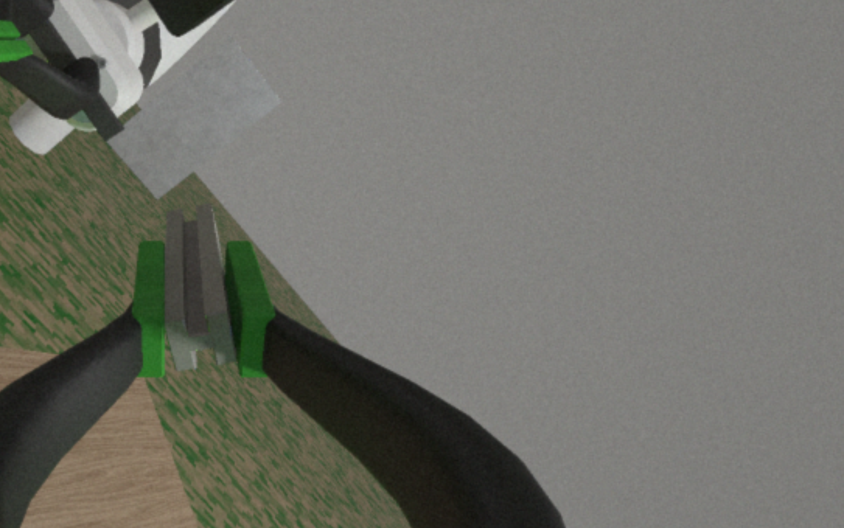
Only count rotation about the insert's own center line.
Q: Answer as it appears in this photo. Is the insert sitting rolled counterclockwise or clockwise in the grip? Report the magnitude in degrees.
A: counterclockwise, 13 degrees
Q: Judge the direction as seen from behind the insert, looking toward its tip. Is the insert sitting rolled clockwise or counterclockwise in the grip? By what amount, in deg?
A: counterclockwise, 13 degrees
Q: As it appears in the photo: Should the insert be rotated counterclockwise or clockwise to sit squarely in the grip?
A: clockwise
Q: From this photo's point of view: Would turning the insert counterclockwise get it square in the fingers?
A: no
